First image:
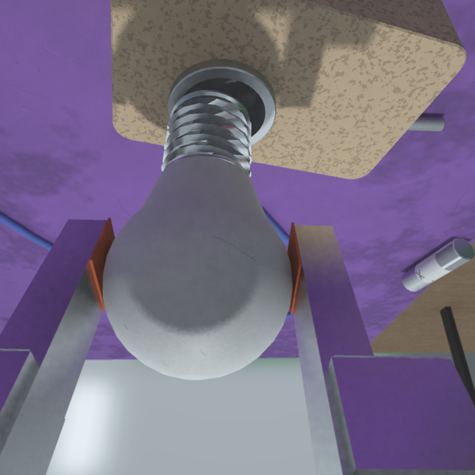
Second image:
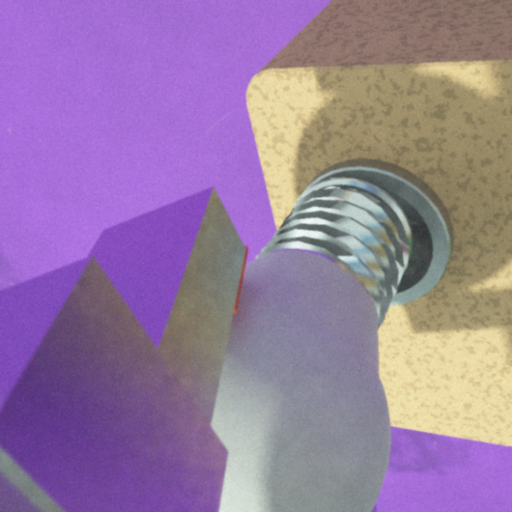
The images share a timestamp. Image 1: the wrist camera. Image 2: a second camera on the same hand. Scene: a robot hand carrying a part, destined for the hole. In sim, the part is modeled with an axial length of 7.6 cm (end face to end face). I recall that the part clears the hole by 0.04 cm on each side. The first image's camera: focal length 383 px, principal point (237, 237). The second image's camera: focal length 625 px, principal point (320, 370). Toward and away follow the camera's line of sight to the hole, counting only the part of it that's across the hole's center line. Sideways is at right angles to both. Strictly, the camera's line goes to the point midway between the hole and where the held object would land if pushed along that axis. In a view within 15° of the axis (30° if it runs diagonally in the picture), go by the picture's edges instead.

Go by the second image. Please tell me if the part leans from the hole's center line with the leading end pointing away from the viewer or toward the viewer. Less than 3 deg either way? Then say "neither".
neither
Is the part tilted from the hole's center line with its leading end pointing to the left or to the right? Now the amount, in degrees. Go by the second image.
Right, 0.6 deg
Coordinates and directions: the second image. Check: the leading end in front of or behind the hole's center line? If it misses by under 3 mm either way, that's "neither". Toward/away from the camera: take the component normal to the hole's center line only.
neither
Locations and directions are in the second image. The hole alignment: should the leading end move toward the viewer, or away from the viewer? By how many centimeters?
Away, 0.15 cm
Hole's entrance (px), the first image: (222, 114)
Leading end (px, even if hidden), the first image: (210, 121)
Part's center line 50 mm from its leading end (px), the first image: (200, 265)
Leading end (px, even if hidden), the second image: (353, 232)
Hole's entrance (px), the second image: (368, 243)
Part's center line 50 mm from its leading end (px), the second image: (250, 411)
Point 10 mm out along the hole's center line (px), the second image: (353, 272)
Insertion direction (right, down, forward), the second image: [0.34, -0.70, 0.63]
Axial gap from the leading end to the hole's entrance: 0.12 cm
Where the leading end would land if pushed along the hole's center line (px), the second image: (355, 229)
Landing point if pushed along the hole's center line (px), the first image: (210, 118)
